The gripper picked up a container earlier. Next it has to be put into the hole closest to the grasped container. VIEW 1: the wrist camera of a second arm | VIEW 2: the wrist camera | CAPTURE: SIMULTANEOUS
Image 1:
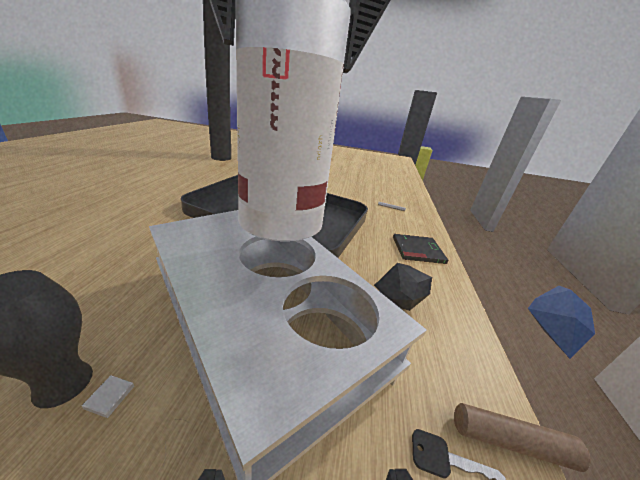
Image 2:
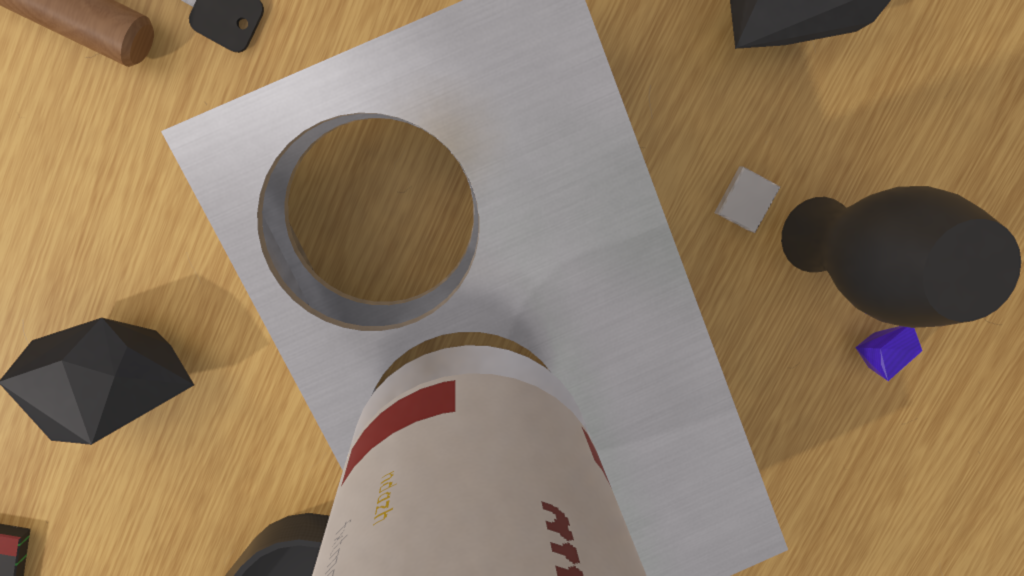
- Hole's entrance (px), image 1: (278, 252)
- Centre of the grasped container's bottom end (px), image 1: (281, 223)
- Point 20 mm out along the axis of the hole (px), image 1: (279, 232)
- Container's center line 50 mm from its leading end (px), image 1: (285, 157)
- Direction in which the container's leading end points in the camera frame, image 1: [-0.10, 0.90, 0.43]
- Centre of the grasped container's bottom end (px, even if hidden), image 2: (471, 451)
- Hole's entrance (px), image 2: (467, 429)
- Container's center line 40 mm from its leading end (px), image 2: (476, 546)
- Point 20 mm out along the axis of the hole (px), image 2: (470, 457)
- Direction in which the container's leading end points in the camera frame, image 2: [-0.08, -0.27, 0.96]
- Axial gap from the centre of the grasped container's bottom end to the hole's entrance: 32.8 mm
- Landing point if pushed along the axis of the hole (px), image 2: (467, 406)
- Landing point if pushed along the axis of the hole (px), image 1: (279, 257)

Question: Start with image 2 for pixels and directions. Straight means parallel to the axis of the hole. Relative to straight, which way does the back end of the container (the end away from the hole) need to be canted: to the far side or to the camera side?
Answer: Camera side

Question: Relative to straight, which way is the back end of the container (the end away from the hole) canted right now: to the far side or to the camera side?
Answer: Far side

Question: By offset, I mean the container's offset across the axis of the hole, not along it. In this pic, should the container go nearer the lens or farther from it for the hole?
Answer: Farther

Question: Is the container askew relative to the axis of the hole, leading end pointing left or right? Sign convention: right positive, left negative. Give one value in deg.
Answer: 1

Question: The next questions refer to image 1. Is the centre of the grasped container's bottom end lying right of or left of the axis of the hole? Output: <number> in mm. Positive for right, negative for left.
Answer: 1.2
